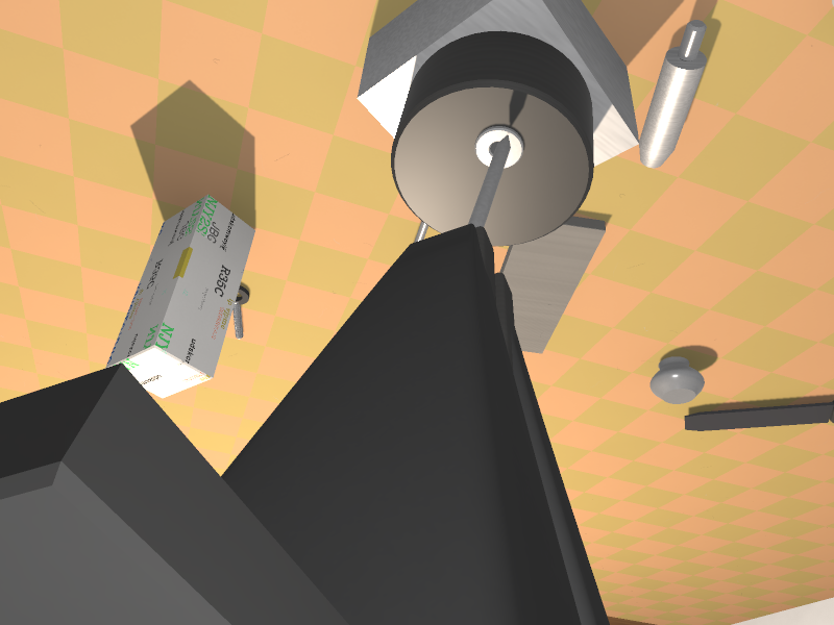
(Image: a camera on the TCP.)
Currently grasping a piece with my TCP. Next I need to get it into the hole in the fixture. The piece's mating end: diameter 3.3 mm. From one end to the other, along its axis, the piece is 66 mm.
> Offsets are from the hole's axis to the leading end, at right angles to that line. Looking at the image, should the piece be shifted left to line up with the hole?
Yes
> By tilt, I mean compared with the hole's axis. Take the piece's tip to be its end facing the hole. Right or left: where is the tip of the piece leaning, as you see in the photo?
right
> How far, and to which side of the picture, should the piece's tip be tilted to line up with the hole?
7° to the left
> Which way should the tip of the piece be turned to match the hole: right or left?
Left
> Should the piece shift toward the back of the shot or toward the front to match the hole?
Toward the back
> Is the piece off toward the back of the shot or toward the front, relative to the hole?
Toward the front
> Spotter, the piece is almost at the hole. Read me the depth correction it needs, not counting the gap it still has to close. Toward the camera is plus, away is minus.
-4.7 mm
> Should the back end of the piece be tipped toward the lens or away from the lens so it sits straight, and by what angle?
Away from the lens, 3°
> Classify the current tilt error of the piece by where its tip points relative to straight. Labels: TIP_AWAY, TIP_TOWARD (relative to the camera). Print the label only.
TIP_AWAY
